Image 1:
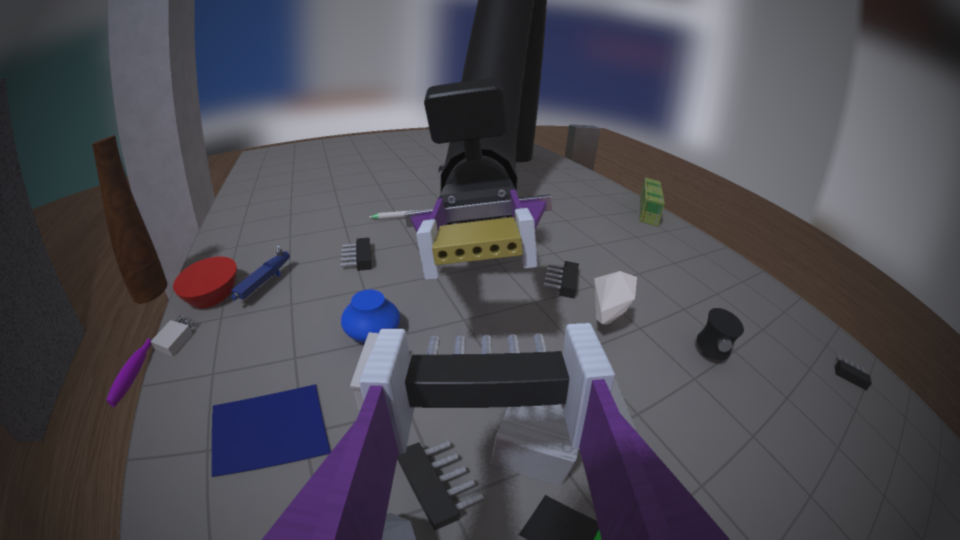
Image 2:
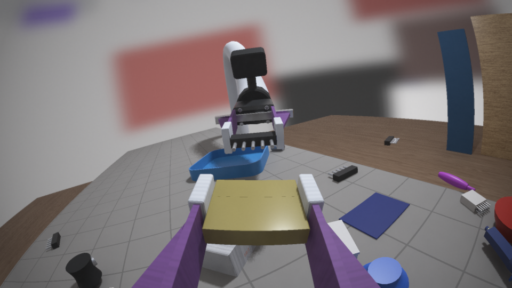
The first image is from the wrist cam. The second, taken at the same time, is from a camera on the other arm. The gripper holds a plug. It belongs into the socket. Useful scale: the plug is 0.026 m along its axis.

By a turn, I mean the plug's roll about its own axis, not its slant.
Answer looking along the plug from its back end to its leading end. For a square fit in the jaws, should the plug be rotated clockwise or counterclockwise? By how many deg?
0 degrees
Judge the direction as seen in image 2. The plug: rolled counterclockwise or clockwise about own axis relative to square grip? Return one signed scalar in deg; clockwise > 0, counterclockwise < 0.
0
